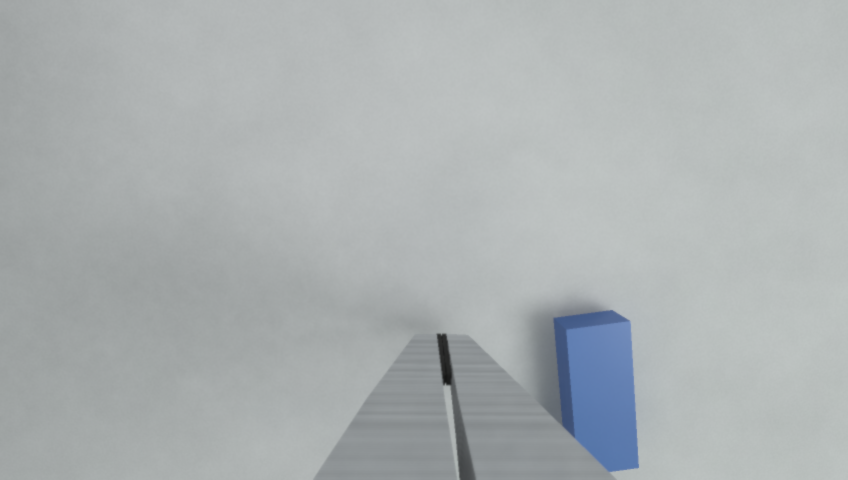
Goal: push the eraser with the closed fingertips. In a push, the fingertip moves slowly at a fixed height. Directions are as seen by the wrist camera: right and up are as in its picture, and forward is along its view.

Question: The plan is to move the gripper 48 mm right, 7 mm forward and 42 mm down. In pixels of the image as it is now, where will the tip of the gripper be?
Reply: [580, 457]

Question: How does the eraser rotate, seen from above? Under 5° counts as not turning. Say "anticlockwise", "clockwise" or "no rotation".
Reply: anticlockwise

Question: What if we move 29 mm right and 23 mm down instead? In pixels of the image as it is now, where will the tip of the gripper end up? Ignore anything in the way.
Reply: [531, 410]
